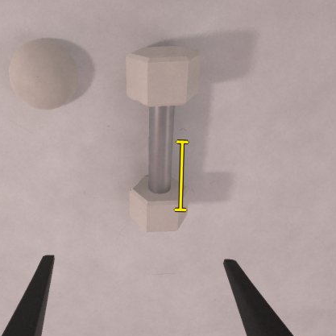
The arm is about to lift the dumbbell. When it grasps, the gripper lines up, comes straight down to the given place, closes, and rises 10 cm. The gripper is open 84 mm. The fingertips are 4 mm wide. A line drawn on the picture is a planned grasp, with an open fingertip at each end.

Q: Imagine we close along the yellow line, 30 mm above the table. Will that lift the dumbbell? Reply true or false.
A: false
